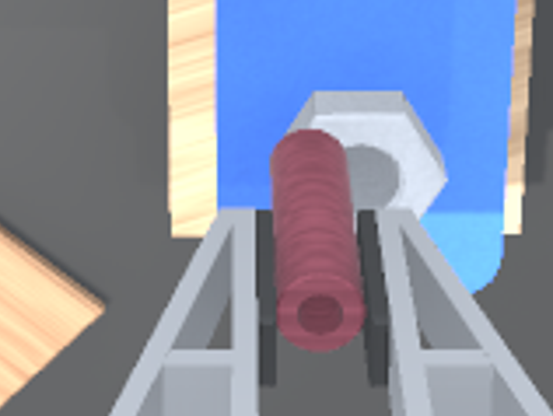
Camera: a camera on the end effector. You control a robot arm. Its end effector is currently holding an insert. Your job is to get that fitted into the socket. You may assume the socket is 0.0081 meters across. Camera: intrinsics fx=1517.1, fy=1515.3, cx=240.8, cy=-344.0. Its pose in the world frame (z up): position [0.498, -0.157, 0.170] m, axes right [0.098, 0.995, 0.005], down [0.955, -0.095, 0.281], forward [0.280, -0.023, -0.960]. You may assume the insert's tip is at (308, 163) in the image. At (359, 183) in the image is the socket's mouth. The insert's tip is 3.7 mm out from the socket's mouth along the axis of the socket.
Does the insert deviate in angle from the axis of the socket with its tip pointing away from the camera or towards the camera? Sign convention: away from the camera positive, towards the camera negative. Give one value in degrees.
2

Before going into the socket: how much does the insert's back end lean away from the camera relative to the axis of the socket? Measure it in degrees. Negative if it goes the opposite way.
-2

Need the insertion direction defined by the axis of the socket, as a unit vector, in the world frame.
[0.00, 0.00, -1.00]

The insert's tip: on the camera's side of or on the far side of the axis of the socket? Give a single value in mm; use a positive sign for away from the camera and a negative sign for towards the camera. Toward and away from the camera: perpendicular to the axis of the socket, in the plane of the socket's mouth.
-5.5

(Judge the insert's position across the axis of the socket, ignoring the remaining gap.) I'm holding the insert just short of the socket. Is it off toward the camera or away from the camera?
It's off toward the camera.

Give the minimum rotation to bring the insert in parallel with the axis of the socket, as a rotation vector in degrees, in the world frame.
[0, 2, 0]

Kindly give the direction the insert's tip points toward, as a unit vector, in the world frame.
[0.04, 0.00, -1.00]
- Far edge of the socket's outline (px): (363, 218)
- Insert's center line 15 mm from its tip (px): (316, 261)
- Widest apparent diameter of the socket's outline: 81 px
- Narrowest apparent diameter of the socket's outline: 69 px
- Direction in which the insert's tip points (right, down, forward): [0.00, -0.24, 0.97]
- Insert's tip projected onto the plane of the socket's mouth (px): (306, 140)
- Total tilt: 2°
